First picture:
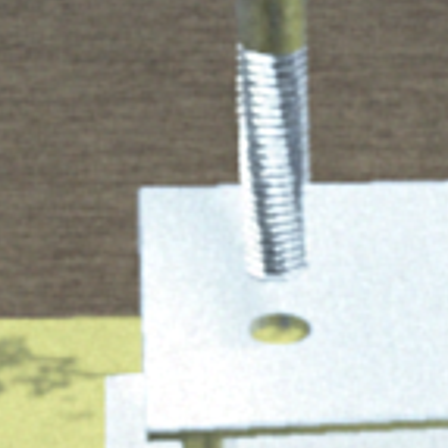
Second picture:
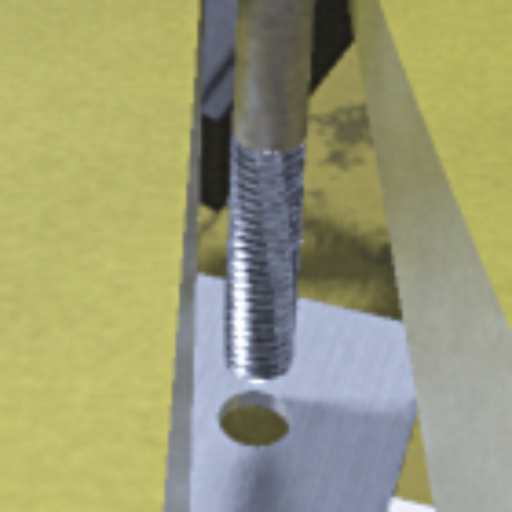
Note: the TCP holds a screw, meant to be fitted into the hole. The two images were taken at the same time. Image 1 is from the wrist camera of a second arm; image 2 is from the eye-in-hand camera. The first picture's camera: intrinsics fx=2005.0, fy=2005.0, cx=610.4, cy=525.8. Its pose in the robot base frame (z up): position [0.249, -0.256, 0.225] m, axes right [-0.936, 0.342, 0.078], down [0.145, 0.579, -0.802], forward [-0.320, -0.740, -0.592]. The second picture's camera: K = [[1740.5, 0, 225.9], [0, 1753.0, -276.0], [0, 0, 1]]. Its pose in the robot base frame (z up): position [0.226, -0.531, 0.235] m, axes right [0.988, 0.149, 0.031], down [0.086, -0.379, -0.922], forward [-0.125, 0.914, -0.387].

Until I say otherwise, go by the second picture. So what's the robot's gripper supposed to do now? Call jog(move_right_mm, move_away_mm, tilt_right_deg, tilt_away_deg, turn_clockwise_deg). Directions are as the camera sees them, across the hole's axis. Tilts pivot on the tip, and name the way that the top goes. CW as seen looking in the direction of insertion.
jog(0.0, 0.0, 0, 0, 0)
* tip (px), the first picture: (277,269)
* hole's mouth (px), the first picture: (279,328)
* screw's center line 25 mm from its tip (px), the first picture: (271,13)
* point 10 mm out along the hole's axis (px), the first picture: (277,235)
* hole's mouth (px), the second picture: (254,418)
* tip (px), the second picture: (258,358)
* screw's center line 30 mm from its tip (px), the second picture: (273,48)
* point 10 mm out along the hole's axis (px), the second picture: (259,324)
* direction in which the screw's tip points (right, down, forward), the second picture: [-0.03, 0.92, 0.38]
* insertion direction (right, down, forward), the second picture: [-0.03, 0.92, 0.39]
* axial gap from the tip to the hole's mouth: 6.4 mm
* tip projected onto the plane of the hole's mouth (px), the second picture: (255,418)
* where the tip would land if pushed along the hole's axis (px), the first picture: (279,328)
